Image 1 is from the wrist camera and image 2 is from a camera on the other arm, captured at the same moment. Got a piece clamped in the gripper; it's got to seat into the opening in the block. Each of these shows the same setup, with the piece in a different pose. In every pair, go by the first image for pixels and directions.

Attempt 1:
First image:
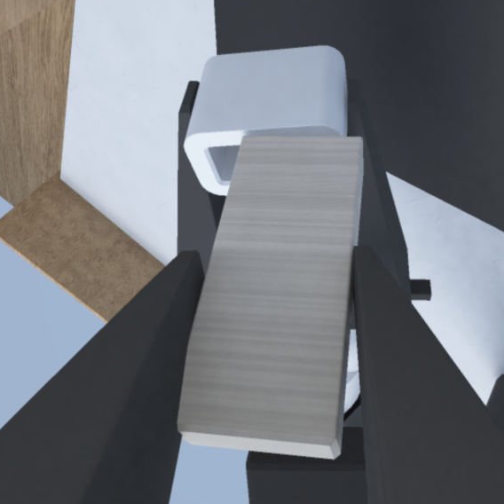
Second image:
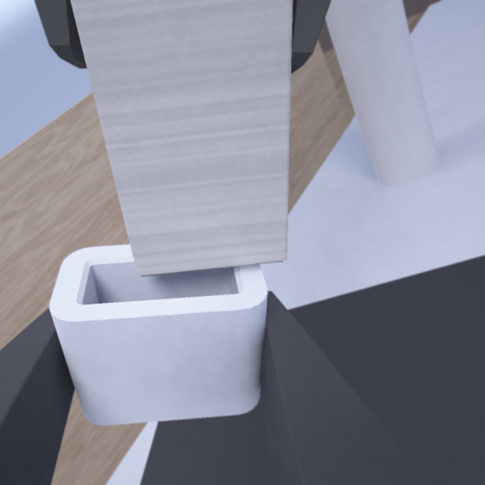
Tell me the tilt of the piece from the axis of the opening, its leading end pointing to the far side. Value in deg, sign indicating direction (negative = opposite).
-1
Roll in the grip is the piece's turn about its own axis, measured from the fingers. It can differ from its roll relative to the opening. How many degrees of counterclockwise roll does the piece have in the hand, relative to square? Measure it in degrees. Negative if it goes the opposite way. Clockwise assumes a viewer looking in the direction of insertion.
3
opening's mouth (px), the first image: (268, 164)
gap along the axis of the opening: 1.3 mm

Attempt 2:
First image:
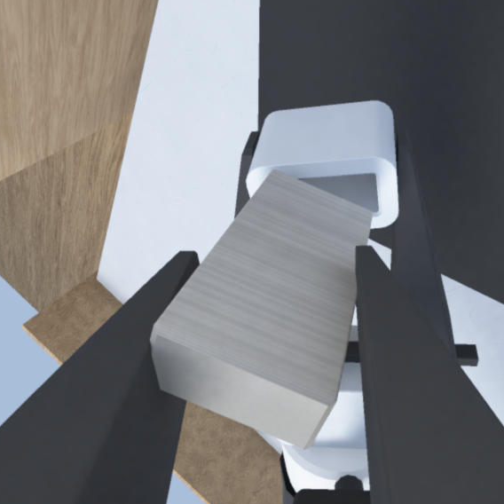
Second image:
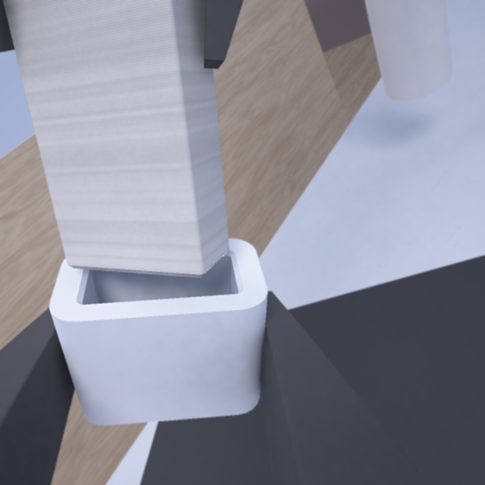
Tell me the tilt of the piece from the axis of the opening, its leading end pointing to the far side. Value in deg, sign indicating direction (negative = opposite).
14
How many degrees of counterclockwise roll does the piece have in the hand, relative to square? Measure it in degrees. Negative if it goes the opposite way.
-23
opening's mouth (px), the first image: (323, 199)
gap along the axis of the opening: 4.0 mm
